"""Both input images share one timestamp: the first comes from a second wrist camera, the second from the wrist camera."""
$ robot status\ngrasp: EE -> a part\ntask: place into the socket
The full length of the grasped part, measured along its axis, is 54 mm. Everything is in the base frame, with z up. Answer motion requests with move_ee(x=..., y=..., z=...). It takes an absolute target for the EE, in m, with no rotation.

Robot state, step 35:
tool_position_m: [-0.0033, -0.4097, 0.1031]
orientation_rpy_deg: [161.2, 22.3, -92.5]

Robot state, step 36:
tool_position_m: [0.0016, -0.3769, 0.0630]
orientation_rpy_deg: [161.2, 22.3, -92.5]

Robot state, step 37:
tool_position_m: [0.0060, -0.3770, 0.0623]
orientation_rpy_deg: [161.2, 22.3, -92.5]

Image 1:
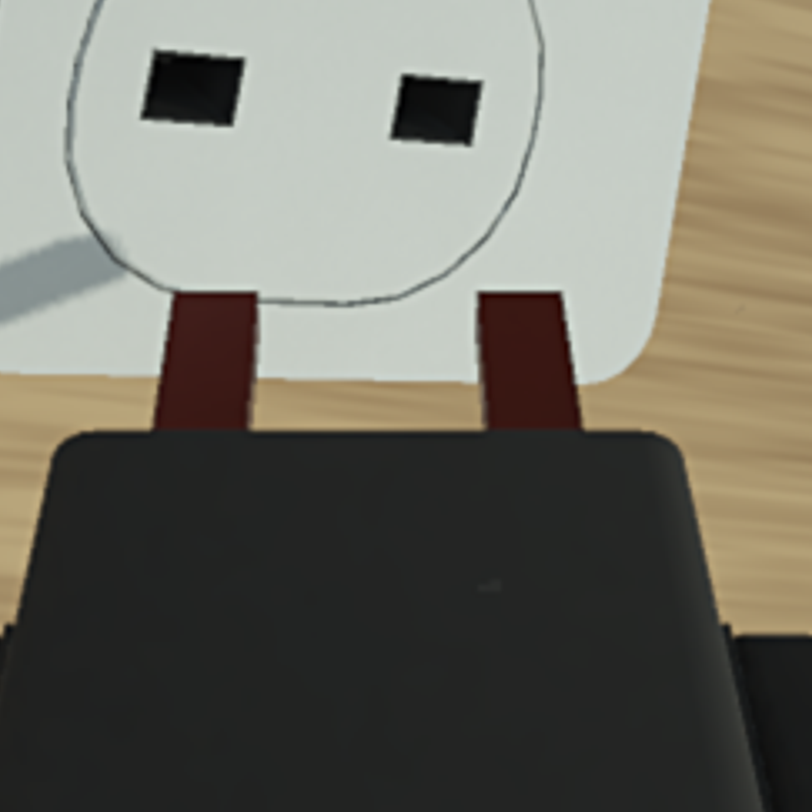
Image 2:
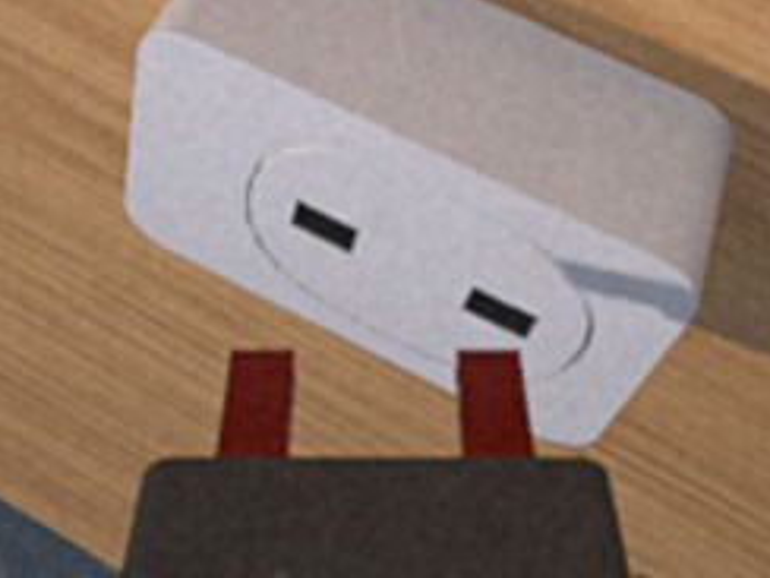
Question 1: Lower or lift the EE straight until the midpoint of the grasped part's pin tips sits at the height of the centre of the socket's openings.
move_ee(x=0.0060, y=-0.3770, z=0.0458)
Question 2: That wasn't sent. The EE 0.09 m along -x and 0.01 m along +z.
move_ee(x=-0.0840, y=-0.3770, z=0.0723)
